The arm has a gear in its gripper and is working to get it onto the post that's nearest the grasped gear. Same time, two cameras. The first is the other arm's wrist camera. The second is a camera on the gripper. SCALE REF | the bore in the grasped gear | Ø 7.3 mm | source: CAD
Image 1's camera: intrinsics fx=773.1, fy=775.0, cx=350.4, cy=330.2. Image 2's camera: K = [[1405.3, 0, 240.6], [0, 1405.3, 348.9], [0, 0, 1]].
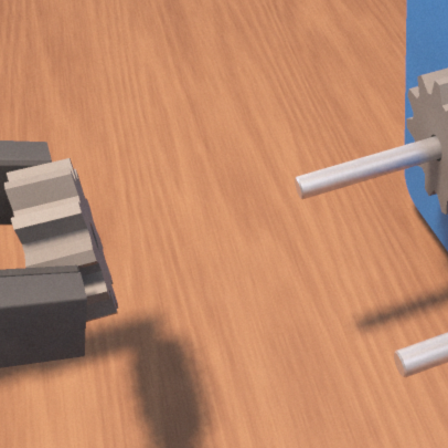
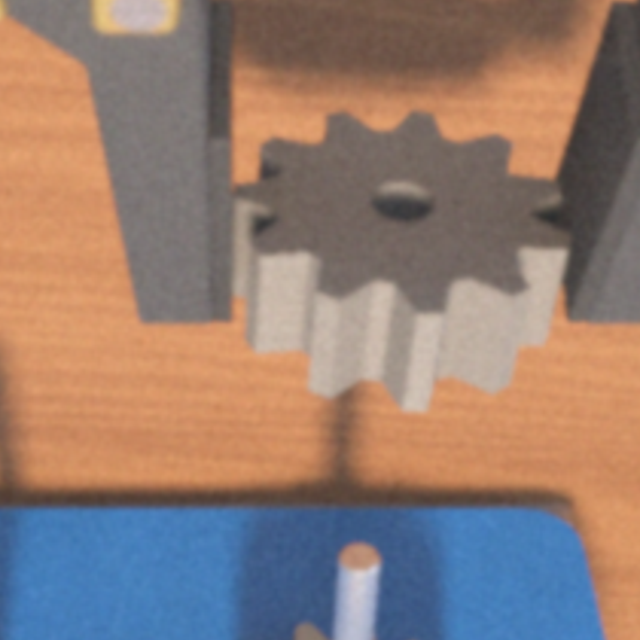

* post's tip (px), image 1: (298, 188)
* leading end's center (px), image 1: (94, 237)
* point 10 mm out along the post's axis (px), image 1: (261, 199)
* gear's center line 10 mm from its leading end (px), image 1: (53, 247)
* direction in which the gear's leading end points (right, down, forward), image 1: [0.94, -0.28, 0.21]
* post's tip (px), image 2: (359, 557)
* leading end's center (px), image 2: (389, 298)
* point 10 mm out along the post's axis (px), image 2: (363, 512)
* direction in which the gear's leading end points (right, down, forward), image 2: [-0.03, 0.73, 0.68]
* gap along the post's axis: 52.2 mm
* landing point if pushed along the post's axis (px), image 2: (364, 574)
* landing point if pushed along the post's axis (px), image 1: (296, 178)
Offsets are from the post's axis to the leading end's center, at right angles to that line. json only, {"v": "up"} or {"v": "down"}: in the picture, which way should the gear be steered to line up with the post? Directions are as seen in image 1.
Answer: {"v": "down"}
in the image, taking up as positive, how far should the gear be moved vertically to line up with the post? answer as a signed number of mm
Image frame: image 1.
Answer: -2.6 mm
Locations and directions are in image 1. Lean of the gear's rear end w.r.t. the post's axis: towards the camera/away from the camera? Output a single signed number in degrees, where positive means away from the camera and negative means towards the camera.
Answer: 1
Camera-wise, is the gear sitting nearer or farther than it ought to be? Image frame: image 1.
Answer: nearer
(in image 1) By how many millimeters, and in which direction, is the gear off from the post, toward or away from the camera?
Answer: 1.7 mm toward the camera
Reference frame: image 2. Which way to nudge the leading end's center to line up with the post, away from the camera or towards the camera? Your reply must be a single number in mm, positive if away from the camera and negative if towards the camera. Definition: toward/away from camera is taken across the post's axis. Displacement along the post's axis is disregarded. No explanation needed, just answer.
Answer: 3.0
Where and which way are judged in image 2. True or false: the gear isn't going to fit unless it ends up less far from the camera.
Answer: False
